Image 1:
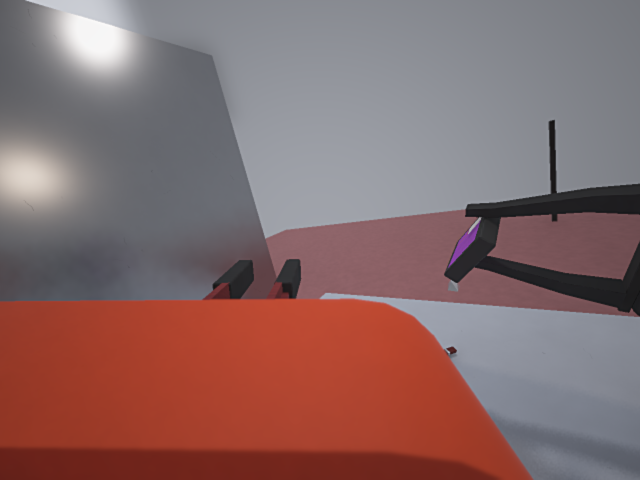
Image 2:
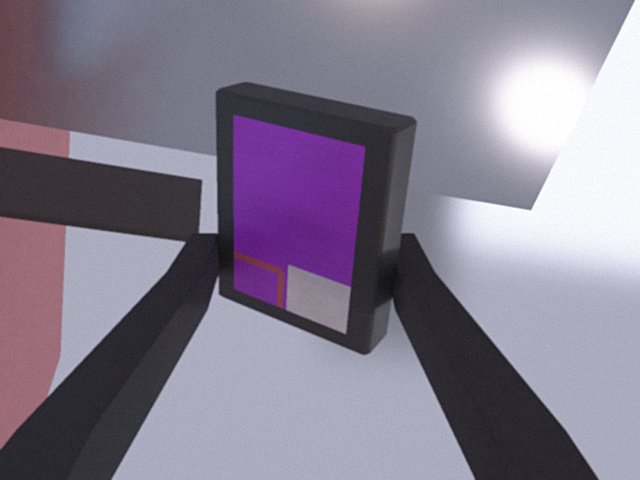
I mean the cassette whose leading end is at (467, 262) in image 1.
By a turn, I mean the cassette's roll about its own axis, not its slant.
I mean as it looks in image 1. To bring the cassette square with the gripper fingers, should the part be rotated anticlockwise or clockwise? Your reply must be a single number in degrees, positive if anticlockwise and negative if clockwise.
31
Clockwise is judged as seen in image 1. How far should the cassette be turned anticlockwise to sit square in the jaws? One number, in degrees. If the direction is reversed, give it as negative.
31
